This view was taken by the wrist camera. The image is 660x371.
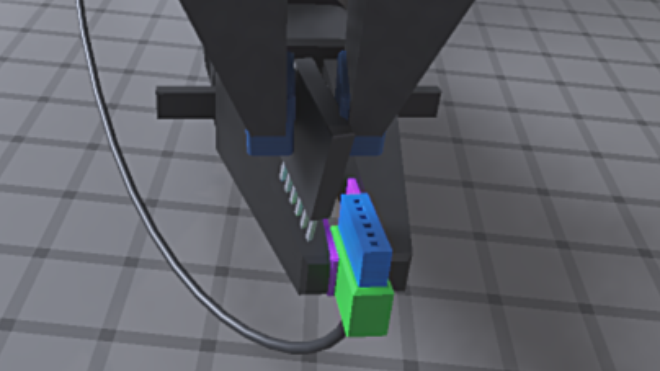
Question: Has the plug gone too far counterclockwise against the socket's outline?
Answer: Yes
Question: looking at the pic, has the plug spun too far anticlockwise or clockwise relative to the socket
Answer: anticlockwise
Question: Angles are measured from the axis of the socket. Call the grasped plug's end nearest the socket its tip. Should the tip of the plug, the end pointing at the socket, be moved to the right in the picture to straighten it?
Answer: Yes
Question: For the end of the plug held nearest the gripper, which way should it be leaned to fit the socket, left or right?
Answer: left
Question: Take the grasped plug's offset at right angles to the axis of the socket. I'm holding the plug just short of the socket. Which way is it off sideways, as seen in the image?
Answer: Left.
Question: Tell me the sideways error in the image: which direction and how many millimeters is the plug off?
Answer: Left, 16 mm
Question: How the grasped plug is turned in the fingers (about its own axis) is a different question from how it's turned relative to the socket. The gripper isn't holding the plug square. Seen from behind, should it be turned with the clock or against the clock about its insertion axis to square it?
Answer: It should be turned with the clock.
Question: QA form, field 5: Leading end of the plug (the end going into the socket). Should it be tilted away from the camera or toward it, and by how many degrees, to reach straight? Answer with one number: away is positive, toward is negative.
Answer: -16°
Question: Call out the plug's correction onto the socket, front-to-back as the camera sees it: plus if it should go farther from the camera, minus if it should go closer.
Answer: +6 mm
